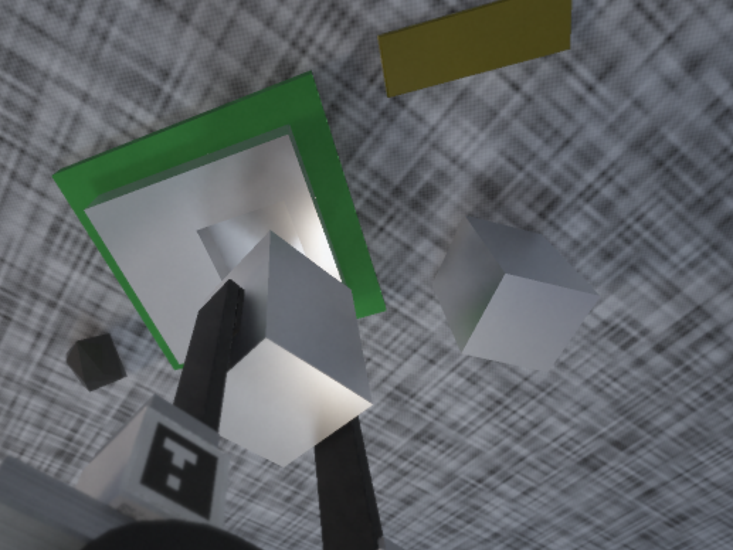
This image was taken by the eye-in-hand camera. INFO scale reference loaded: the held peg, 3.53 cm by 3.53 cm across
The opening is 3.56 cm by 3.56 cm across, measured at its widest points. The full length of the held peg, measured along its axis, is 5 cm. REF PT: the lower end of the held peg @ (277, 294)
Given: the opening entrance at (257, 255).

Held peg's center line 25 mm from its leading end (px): (276, 344)
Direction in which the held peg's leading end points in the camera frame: [-0.01, -0.60, 0.80]
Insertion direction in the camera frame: [0.02, -0.53, 0.85]
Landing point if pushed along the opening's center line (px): (280, 254)
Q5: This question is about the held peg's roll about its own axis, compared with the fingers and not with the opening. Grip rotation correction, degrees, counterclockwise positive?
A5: -2°
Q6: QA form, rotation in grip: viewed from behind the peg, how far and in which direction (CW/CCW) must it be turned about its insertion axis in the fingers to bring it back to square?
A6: 2° CW
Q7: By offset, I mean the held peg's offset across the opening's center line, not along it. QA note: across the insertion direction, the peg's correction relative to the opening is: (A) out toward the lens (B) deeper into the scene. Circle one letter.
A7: B
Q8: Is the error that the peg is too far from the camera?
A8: No
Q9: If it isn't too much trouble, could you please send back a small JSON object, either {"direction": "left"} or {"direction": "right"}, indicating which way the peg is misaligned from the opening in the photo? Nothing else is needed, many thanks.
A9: {"direction": "right"}
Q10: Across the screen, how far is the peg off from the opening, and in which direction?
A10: 9.1 mm to the right
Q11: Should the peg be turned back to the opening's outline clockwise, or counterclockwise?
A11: clockwise
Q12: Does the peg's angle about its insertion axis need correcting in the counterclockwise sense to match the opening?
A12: No.
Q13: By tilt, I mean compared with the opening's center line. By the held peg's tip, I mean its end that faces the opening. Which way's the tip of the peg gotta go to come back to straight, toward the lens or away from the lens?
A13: Away
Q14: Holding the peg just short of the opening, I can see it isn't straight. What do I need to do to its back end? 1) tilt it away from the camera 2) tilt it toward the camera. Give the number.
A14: 2
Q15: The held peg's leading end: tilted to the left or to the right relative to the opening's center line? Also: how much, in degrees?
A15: Left, 3°
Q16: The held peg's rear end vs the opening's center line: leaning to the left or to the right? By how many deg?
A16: Right, 3°
